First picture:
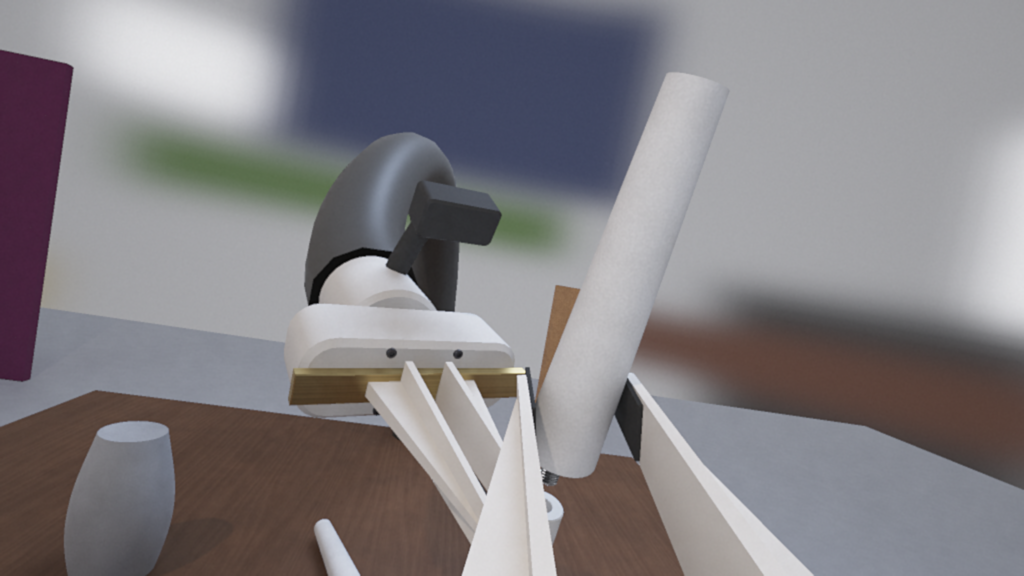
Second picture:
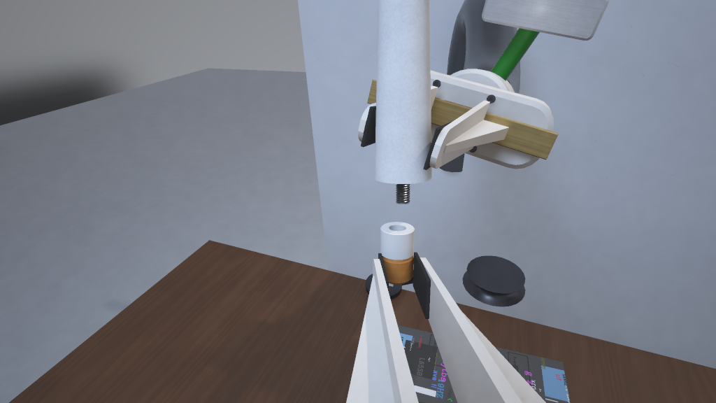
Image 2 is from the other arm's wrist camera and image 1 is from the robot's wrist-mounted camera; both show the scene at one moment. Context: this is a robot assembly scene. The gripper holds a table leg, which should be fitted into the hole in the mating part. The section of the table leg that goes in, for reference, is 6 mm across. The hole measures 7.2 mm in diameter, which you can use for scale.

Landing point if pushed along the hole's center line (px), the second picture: x=402, y=226
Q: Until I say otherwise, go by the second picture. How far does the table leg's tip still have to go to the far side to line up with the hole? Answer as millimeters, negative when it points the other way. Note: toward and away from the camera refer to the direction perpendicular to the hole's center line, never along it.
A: -1.8
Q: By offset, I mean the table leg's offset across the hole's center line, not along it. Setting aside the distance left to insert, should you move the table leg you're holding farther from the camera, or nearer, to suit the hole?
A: Nearer
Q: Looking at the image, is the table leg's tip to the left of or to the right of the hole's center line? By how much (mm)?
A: Right, 2.0 mm
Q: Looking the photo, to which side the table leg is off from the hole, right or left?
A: Right
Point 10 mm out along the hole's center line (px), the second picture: x=397, y=205
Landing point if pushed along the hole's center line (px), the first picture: x=538, y=508
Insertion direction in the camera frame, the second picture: [0.02, 0.95, 0.30]
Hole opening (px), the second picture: x=397, y=227
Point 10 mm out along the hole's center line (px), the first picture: x=550, y=477
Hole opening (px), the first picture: x=541, y=504
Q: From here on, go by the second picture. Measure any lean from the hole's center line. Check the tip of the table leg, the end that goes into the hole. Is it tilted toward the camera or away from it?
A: Toward the camera
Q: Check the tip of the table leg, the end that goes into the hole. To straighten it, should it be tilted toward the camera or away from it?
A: Away from it
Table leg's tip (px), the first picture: x=547, y=479
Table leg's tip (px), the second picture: x=402, y=202
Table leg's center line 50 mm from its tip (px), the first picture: x=603, y=332
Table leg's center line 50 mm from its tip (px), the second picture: x=403, y=75
